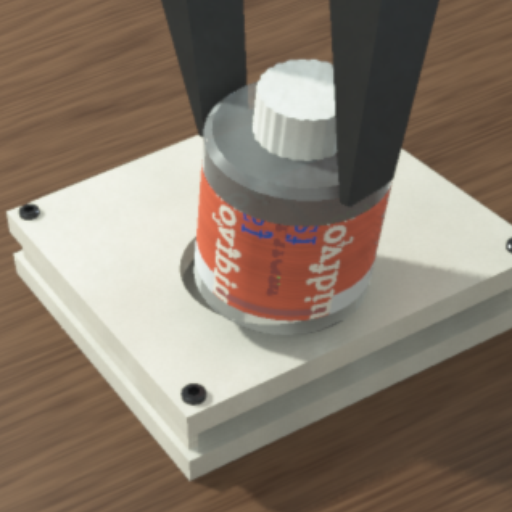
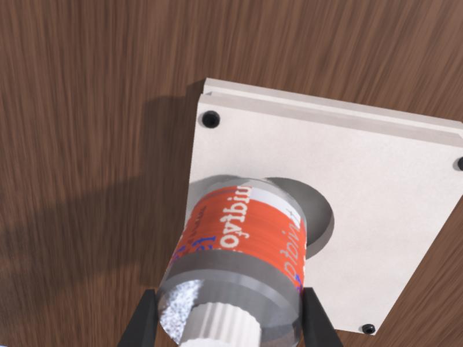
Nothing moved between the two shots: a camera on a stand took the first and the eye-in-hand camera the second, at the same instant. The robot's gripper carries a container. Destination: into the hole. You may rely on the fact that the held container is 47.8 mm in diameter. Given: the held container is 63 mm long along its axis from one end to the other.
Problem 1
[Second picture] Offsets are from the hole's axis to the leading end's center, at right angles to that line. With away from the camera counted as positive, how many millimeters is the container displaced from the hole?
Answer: -6.8 mm
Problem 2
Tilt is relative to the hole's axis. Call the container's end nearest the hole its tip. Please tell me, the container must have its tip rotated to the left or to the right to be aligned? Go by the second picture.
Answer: To the left.
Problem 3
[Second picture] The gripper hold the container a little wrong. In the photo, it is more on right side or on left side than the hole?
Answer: Left side
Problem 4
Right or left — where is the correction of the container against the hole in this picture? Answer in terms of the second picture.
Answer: Right
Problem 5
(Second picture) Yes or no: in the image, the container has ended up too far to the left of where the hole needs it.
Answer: Yes
